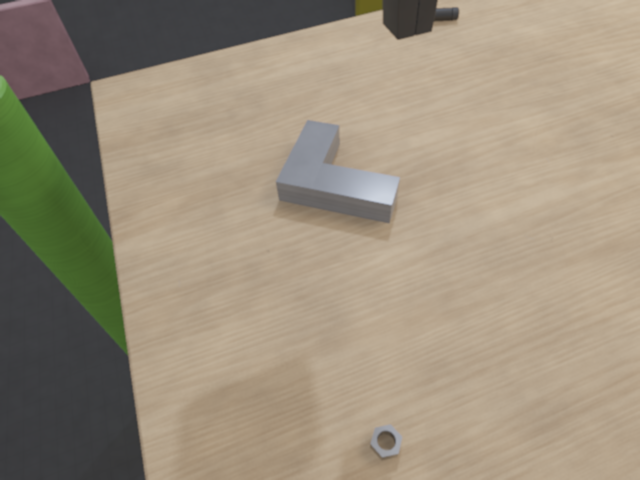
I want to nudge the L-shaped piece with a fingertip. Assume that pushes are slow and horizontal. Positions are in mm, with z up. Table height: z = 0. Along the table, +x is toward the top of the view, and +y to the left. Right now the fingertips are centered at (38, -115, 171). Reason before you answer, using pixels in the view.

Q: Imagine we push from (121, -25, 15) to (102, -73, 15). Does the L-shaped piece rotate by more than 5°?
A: Center of mass: (329, 175)
Path: (271, 157) to (328, 171)
The line of the push goes through the center of mass.
That leaves almost no lever to turn it.
Answer: No.
